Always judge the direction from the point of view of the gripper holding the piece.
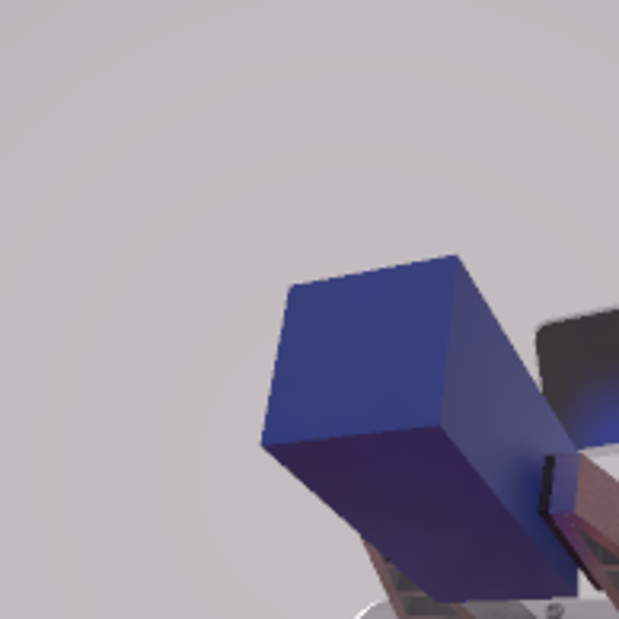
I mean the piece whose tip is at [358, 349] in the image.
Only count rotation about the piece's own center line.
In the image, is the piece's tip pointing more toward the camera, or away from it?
toward
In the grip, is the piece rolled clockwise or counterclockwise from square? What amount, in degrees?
clockwise, 3°
